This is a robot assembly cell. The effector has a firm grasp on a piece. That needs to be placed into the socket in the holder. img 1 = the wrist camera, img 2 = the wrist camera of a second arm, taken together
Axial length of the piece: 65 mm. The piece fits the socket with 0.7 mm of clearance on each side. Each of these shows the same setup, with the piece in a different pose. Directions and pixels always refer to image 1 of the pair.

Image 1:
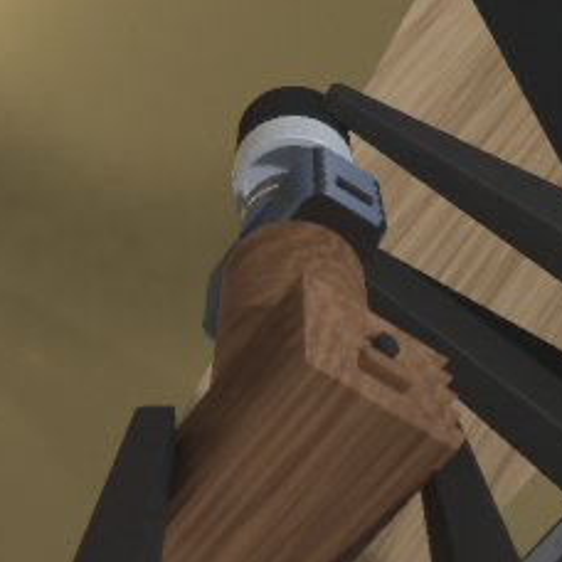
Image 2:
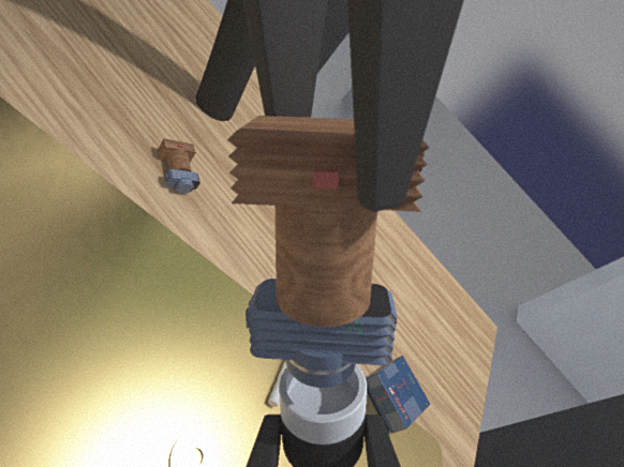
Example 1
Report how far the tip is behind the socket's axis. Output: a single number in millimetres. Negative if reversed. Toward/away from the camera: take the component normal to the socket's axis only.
0.4

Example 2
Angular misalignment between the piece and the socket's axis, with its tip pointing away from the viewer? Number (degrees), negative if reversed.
2

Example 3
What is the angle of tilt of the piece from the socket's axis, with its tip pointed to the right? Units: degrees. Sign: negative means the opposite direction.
0
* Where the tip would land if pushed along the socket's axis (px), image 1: (291, 193)

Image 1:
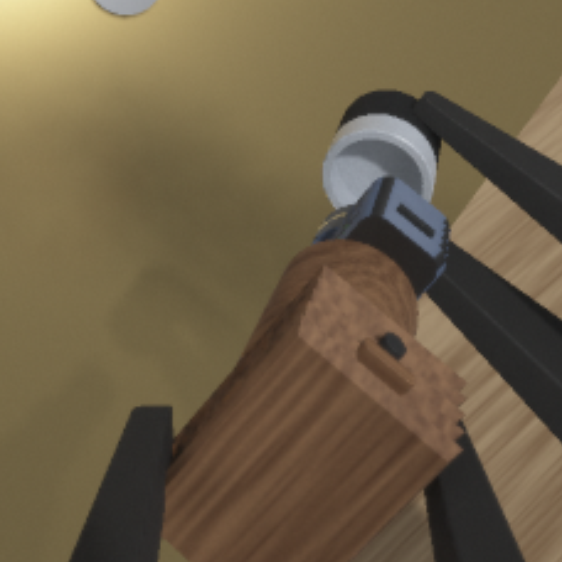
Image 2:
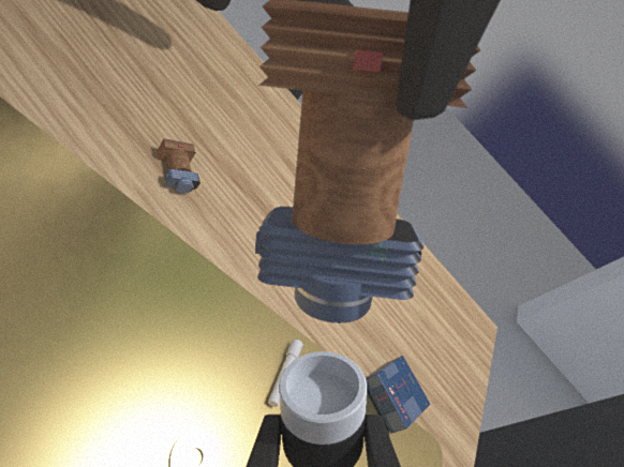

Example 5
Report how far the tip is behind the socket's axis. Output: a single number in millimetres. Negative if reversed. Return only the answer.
-2.0

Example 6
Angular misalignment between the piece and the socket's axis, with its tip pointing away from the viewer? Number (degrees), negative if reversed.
7
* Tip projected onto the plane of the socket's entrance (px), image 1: (386, 176)

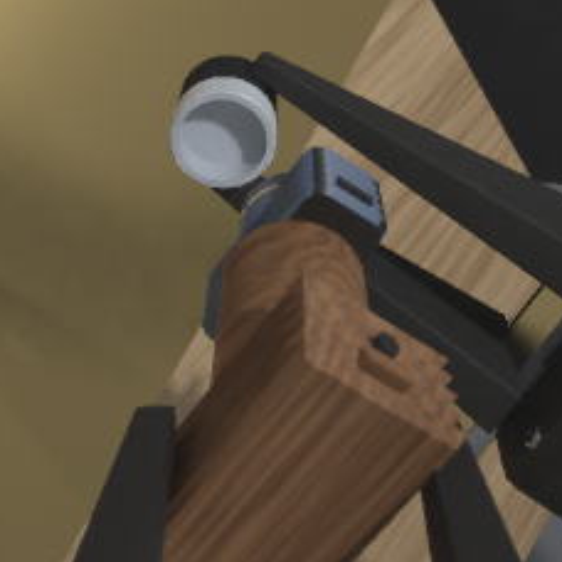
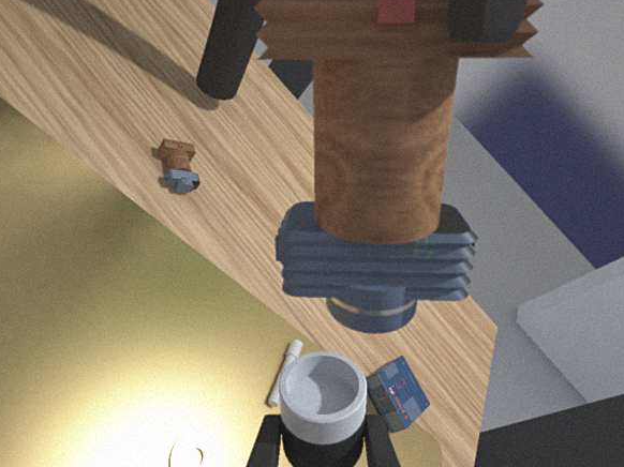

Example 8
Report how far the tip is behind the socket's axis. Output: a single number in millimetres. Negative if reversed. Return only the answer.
-3.6

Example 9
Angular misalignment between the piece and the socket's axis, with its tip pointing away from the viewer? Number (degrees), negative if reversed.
0

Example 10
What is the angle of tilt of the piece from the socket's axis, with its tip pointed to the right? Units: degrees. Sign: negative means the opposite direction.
0
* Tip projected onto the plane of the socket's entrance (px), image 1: (291, 131)

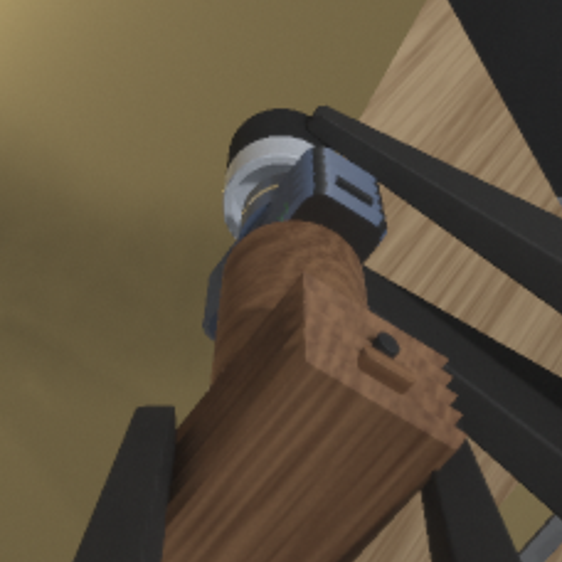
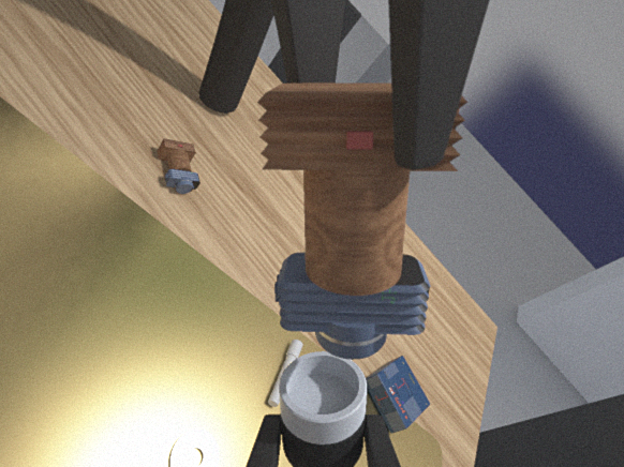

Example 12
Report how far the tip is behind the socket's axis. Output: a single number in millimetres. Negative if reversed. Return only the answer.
-7.7

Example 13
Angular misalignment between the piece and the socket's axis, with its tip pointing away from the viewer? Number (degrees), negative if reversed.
0

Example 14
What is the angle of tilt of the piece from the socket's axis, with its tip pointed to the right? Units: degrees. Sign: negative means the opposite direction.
0
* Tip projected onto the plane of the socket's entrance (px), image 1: (291, 175)
